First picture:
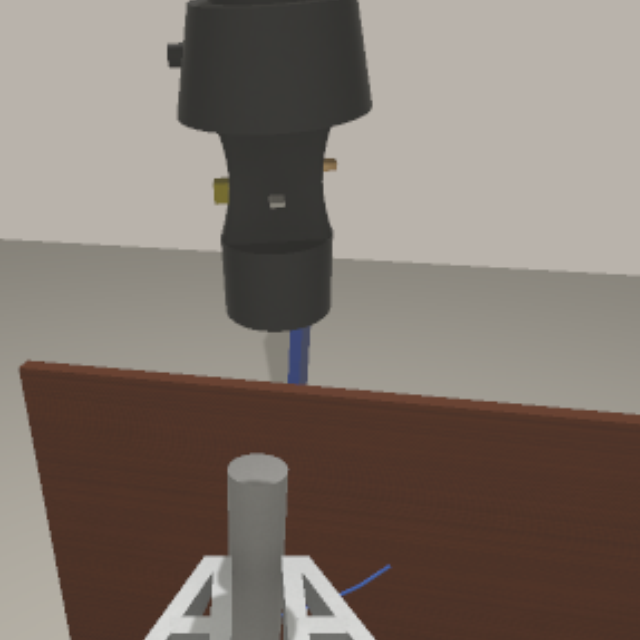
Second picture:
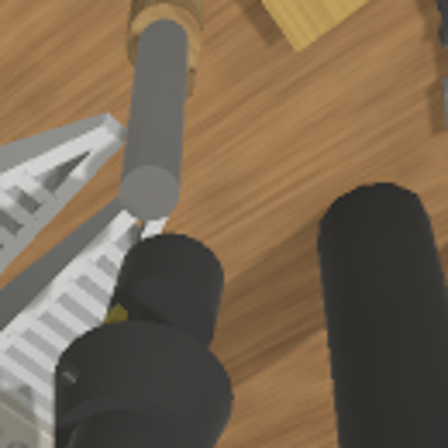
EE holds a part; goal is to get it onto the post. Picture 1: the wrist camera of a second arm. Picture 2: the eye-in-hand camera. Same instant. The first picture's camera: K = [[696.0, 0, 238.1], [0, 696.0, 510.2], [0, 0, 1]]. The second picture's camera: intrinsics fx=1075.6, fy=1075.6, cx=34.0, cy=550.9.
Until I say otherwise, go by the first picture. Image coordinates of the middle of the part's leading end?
[278, 308]

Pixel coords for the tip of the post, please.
[257, 469]

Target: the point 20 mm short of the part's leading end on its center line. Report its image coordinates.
[274, 158]

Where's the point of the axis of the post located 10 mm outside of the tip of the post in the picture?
[258, 413]

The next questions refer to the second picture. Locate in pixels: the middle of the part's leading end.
[171, 277]

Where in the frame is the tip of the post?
[149, 194]

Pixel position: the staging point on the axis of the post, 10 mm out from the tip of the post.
[145, 227]

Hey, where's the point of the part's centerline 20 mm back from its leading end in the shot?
[148, 367]

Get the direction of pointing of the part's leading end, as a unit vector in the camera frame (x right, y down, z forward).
[0.23, -0.75, 0.62]

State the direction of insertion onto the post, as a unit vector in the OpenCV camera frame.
[0.12, -0.74, 0.67]

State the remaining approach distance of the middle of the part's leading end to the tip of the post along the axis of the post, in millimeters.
25.0 mm

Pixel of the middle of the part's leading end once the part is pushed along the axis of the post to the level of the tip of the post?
[177, 188]

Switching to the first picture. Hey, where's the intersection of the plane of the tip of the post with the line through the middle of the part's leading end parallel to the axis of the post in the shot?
[273, 457]

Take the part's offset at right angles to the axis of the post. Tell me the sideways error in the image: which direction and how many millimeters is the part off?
Right, 2.5 mm

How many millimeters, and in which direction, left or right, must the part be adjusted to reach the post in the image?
2.5 mm, left

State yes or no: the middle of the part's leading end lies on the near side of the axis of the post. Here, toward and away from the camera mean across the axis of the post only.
no

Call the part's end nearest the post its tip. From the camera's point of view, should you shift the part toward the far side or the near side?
The near side

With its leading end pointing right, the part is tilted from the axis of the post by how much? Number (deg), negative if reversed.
3

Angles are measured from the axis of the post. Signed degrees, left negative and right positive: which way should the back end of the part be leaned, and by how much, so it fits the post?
+3°

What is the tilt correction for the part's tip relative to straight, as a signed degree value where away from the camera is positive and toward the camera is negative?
-6°

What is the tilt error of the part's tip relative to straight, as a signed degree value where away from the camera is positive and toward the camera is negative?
+6°

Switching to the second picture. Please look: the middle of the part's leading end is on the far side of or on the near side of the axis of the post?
near side

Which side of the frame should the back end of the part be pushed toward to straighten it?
Right

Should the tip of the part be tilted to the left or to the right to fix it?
The tip should be tilted to the left.
